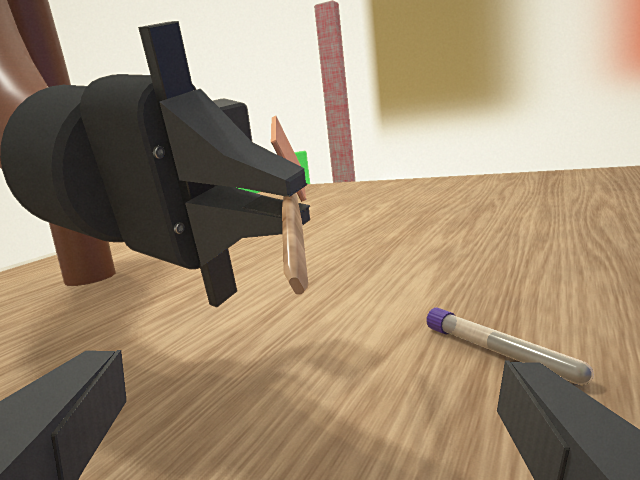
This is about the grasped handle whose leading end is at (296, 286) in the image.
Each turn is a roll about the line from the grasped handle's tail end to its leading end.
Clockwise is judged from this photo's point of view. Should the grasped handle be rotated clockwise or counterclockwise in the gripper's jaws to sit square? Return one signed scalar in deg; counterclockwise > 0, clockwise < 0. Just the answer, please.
-18
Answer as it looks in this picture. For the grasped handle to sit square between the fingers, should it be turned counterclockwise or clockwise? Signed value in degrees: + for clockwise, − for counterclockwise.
+18
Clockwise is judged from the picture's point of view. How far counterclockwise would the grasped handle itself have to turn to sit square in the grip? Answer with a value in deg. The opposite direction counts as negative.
-18
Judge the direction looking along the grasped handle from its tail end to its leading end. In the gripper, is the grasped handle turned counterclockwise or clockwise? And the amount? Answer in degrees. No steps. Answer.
clockwise, 18°
